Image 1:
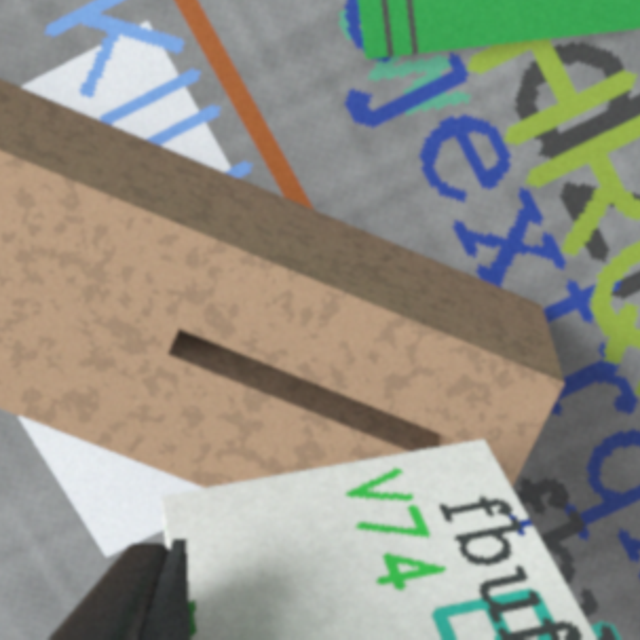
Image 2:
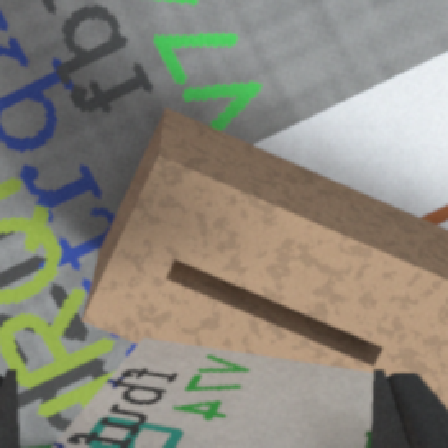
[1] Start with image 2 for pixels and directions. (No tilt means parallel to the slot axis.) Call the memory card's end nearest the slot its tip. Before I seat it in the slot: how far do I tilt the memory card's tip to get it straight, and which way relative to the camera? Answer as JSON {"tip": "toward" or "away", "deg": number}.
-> {"tip": "toward", "deg": 9}
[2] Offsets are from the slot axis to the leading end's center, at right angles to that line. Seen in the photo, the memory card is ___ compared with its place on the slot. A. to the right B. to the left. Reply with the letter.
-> B
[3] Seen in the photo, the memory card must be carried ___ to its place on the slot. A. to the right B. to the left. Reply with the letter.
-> A
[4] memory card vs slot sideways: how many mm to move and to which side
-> 1.8 mm, right
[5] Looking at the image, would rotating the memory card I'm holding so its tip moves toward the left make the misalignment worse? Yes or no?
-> No
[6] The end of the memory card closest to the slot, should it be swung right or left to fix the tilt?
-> It should be swung left.
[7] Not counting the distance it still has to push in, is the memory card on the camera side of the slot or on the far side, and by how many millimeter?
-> On the camera side, 0.9 mm.
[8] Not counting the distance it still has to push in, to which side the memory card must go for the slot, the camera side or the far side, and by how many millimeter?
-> To the far side, 0.9 mm.
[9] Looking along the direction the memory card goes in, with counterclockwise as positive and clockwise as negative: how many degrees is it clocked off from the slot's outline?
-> 24°
